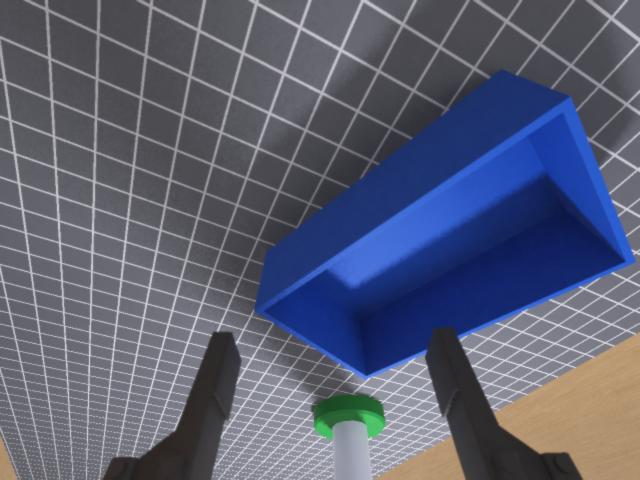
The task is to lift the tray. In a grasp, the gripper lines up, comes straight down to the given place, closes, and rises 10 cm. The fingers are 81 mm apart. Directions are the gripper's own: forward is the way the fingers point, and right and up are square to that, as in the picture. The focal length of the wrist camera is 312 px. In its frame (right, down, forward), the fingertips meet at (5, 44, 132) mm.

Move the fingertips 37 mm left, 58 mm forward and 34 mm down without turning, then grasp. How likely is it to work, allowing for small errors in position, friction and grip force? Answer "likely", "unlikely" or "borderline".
likely

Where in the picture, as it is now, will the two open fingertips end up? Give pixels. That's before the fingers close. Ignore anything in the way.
(209, 298) and (336, 296)

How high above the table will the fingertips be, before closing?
48 mm

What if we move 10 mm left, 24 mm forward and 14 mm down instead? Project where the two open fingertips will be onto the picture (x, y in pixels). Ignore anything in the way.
(233, 322) and (391, 319)

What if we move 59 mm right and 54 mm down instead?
(367, 403) and (523, 401)

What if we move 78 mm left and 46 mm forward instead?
(114, 275) and (261, 271)

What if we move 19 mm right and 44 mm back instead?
(268, 467) and (529, 465)

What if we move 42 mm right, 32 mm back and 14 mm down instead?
(338, 441) and (560, 439)

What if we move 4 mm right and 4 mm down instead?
(247, 352) and (435, 348)

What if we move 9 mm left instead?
(216, 346) and (407, 343)
